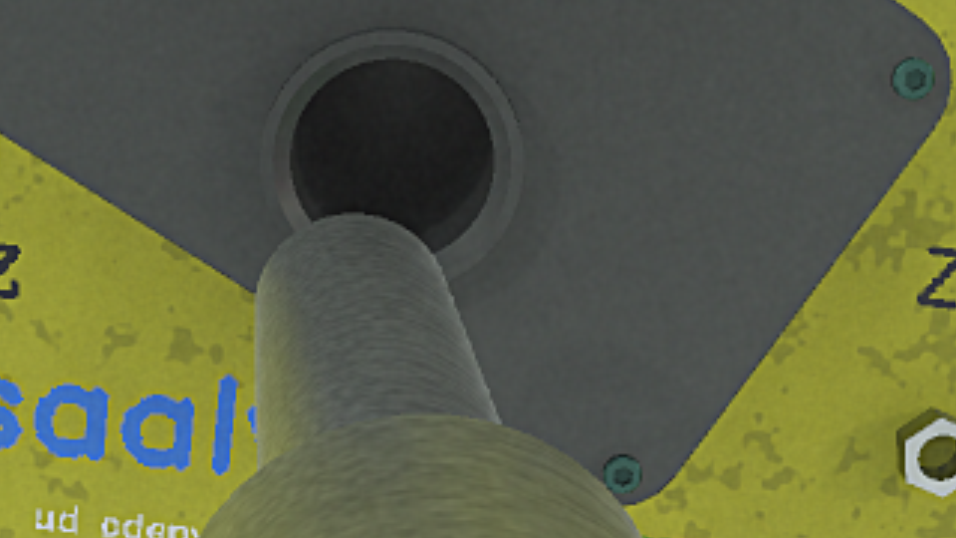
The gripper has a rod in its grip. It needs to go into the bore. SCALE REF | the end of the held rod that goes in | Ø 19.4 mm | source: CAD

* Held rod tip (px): (352, 309)
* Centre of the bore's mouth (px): (392, 165)
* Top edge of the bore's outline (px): (391, 61)
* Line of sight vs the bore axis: 11 degrees
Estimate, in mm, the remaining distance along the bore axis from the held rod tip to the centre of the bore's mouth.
Unclear from nearly end-on: probably 2 to 24 mm. A side view would help.
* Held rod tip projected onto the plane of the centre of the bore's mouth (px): (358, 267)
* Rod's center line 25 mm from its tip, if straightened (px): (342, 383)
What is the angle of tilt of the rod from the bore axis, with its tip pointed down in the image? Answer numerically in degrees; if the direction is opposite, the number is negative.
0
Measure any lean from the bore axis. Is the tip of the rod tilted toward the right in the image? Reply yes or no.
no
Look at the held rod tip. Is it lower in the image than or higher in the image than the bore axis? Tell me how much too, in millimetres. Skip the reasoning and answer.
11.1 mm lower
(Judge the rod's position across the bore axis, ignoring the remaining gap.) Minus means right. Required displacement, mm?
-3.7 mm
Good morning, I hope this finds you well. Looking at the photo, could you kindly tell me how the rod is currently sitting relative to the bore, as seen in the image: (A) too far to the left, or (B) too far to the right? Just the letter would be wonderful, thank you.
A
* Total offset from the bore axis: 11.7 mm
